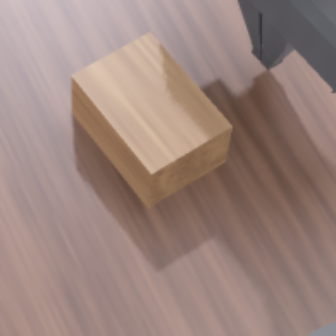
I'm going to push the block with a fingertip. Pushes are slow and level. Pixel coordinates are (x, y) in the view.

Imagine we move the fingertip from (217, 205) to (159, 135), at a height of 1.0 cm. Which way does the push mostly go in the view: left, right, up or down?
up

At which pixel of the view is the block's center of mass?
(149, 119)

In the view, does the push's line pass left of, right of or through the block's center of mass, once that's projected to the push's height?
Through it

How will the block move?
It slides along with almost no turn.
